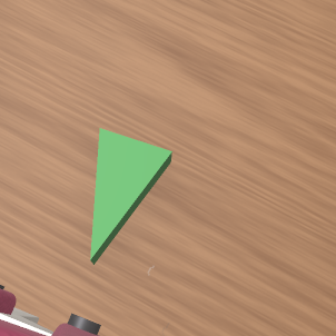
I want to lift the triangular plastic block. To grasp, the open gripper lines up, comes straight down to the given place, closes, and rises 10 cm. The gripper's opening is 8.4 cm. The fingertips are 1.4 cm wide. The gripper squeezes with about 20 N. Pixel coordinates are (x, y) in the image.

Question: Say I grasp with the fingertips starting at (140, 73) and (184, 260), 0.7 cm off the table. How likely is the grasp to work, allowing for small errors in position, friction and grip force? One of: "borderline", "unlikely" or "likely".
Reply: borderline
